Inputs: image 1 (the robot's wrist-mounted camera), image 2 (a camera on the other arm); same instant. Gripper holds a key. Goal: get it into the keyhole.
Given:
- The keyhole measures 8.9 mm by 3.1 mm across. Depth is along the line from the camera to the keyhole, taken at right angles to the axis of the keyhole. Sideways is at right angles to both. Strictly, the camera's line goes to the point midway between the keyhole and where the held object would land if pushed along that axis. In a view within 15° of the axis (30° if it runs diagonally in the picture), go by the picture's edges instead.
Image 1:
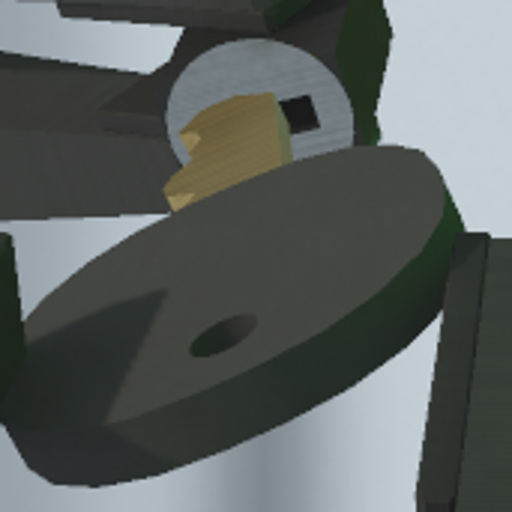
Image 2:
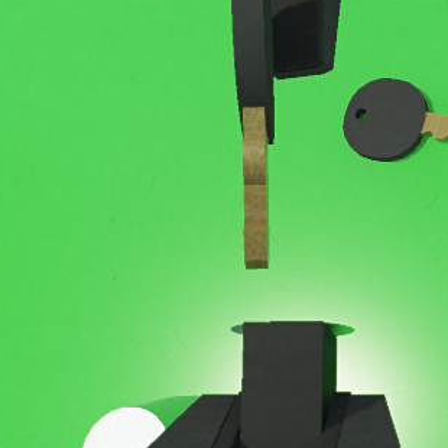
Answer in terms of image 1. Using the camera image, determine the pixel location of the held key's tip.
[225, 118]

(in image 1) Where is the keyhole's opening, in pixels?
[260, 123]

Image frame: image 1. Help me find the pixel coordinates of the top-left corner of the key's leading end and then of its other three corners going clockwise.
[201, 110], [233, 95], [249, 126], [216, 140]

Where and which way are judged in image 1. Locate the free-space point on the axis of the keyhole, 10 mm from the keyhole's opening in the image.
[240, 183]

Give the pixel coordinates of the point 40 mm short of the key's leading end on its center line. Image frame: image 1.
[237, 350]

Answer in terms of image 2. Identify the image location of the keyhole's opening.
[293, 330]

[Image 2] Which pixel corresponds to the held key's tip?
[256, 264]

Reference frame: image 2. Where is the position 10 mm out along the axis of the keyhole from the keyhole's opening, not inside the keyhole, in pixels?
[294, 247]

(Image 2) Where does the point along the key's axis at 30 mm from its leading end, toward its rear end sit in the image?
[254, 55]

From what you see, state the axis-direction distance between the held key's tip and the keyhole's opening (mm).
8.0 mm

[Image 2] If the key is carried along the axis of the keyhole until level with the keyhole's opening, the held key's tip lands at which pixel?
[254, 330]

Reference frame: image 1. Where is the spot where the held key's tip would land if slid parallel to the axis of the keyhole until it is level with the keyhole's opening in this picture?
[242, 73]

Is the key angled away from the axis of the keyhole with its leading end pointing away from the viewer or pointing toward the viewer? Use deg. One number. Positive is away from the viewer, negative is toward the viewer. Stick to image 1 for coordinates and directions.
10.4

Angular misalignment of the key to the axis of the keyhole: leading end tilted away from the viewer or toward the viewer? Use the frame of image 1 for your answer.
away

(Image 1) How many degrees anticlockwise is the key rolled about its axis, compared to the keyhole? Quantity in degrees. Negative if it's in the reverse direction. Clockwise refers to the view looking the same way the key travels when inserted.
6.8

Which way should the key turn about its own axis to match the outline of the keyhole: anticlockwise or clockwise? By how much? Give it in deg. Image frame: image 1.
clockwise, 6.8°

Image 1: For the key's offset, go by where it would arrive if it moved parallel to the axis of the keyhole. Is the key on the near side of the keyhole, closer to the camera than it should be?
Yes

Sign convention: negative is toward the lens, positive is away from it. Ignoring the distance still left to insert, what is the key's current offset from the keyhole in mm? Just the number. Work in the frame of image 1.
-3.6

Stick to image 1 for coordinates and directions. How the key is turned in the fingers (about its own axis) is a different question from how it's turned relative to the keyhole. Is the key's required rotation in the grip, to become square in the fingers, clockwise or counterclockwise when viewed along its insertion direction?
Clockwise

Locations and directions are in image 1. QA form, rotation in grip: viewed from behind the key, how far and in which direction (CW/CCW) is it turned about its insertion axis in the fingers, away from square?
21.7° CCW

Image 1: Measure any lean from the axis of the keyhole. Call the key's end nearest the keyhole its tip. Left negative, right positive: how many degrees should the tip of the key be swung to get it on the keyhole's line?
7.5°
